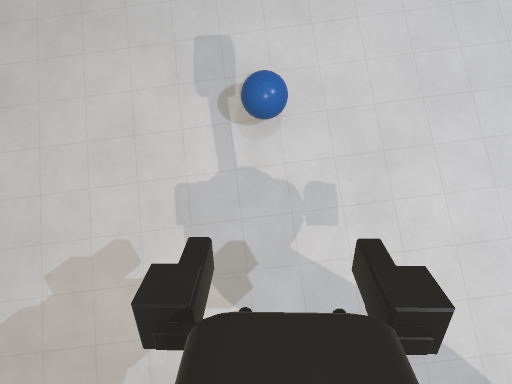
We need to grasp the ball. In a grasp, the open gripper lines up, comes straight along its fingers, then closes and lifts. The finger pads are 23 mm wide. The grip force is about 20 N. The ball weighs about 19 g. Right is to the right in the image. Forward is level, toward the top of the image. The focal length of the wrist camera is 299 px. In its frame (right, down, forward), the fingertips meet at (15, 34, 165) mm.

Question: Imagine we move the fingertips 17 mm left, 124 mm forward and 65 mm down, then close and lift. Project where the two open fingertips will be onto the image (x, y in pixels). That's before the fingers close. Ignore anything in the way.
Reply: (209, 96) and (302, 95)

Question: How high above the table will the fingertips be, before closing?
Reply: 22 mm

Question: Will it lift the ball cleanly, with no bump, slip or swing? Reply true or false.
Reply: true
